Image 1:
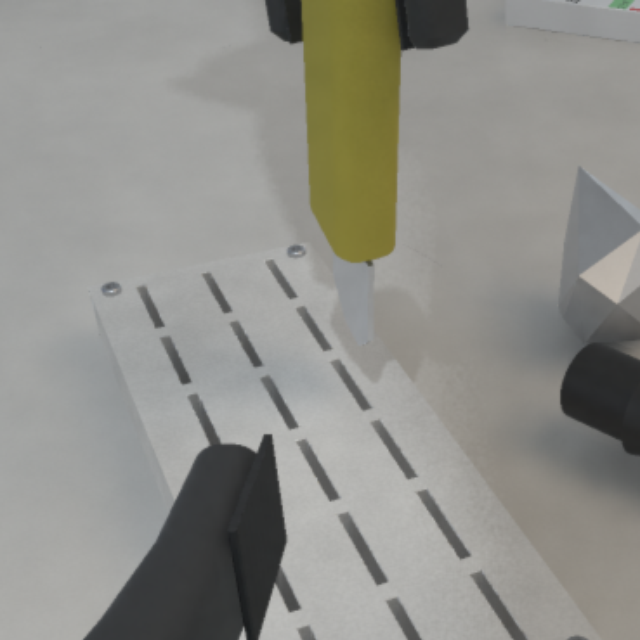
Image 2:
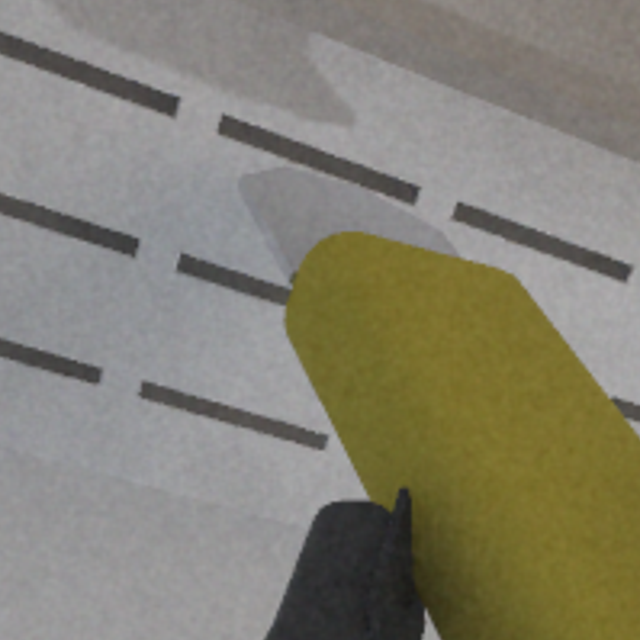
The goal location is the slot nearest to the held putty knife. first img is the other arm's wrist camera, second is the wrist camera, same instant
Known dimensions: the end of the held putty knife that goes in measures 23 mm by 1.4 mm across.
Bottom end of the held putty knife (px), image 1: [353, 332]
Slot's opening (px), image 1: [350, 383]
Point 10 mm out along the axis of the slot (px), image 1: [346, 348]
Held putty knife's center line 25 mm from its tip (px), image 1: [352, 250]
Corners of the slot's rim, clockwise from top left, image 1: [329, 360], [339, 358], [372, 408], [362, 410]
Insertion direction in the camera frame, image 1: [-0.01, 0.76, 0.65]
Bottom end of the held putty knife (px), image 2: [324, 180]
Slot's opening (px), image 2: [320, 161]
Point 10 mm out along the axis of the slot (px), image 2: [322, 189]
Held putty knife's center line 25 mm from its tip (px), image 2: [388, 281]
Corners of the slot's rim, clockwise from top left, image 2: [222, 114], [420, 188], [414, 206], [216, 133]
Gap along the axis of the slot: 13 mm
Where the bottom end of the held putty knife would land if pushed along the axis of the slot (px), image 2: [322, 143]
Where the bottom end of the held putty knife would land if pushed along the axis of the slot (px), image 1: [358, 380]
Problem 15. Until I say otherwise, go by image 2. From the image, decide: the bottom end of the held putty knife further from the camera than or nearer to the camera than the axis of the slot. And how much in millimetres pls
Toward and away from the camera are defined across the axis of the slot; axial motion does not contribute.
2 mm nearer
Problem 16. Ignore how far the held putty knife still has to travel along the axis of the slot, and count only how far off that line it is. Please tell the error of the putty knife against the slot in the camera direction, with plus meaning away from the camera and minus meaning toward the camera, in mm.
-2 mm
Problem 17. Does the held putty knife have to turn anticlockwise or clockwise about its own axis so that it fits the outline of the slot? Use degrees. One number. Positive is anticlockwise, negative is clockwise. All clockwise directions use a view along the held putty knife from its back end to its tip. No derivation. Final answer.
0
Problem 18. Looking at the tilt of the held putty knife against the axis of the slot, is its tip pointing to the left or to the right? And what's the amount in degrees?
13° left
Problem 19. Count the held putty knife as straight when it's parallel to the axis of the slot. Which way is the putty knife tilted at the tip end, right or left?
Left
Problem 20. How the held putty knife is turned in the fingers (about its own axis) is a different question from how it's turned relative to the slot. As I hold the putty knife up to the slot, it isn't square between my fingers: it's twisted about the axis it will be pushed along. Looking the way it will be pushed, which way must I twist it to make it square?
Counterclockwise
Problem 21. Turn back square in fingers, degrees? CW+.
-28°
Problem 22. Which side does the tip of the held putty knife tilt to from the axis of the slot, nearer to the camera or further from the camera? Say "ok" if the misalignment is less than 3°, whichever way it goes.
Nearer
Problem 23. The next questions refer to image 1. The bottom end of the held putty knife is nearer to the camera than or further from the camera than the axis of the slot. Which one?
Further
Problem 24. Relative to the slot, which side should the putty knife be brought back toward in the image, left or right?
Left
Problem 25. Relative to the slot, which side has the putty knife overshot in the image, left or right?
Right
